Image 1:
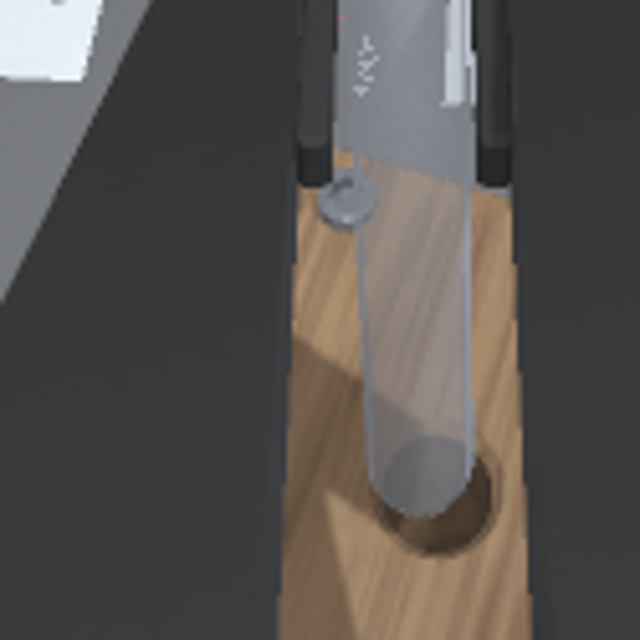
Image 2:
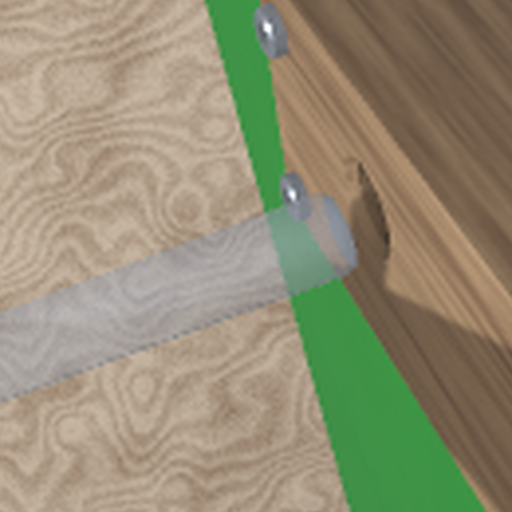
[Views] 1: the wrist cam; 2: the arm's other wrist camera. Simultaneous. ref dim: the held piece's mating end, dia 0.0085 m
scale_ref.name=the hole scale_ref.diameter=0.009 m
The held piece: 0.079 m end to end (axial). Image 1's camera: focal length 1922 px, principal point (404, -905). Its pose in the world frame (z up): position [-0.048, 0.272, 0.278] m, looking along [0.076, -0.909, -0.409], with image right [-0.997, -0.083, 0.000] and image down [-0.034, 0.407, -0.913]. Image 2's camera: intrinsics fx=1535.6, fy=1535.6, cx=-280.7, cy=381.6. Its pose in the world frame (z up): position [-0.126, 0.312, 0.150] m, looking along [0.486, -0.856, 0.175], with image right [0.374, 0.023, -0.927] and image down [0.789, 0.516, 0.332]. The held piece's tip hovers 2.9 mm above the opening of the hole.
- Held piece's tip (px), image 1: (419, 465)
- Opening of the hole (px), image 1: (436, 485)
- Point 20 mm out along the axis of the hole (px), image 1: (438, 325)
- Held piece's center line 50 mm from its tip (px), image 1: (407, 28)
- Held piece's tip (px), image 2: (340, 231)
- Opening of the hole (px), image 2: (366, 207)
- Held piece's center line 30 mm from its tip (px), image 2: (47, 340)
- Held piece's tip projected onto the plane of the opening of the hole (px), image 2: (370, 220)
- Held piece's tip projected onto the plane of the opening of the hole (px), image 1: (419, 487)

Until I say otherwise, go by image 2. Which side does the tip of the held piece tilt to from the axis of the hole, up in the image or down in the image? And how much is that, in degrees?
Up, 1 deg

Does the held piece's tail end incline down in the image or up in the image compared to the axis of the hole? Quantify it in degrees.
Down, 1 deg

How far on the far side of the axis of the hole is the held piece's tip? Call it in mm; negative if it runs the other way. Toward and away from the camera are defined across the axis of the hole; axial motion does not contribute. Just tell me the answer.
0.5

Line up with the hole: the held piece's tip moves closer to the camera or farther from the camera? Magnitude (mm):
Closer, 0.5 mm

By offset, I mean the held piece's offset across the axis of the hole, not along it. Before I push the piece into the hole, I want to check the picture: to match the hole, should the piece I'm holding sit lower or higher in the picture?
higher

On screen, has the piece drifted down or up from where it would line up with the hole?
Down

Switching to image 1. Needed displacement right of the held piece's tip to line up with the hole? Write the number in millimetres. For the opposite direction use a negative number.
1.4

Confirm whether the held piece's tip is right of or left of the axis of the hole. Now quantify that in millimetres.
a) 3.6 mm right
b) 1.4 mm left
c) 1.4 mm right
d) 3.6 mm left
b

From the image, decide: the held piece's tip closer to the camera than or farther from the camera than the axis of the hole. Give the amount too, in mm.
Closer, 0.2 mm
